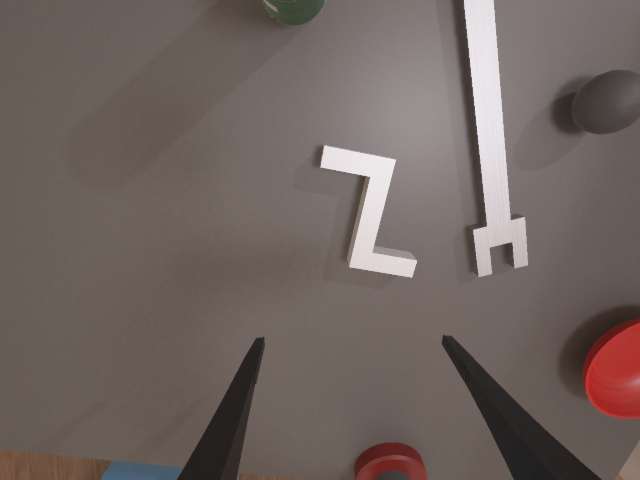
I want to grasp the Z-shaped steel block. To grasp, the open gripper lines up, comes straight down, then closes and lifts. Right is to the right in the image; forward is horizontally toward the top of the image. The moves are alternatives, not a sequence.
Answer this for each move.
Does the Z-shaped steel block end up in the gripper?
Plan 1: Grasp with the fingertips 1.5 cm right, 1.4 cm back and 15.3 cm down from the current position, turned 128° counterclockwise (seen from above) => No.
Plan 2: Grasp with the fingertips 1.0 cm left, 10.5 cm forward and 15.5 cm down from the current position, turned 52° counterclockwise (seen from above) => No.
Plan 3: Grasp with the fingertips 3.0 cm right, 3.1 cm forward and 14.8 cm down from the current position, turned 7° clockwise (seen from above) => Yes.
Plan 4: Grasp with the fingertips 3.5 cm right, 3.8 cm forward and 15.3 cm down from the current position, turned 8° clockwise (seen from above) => Yes.
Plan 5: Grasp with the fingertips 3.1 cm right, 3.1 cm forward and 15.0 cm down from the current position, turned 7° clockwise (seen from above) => Yes.
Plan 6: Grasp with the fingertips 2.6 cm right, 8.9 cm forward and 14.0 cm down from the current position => No.
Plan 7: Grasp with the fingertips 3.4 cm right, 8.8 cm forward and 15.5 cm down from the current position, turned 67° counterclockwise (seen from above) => Yes.
